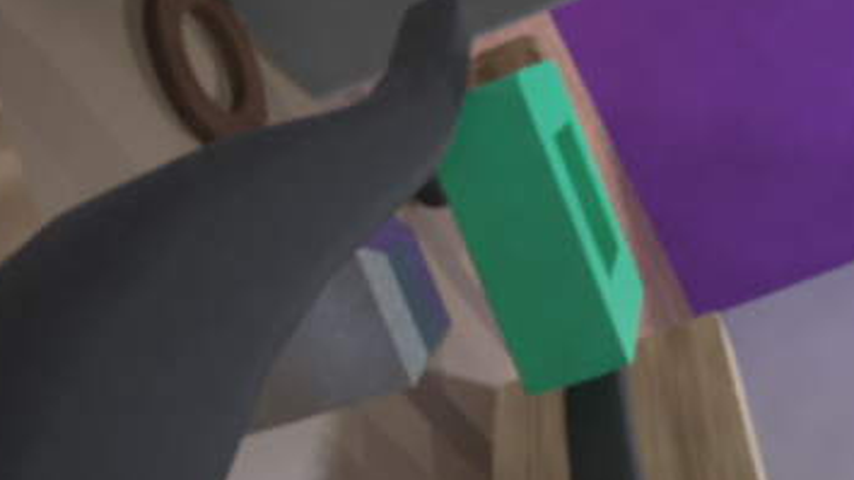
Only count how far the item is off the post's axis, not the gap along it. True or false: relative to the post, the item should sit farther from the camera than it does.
False
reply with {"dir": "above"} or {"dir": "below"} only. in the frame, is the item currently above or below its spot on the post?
{"dir": "above"}
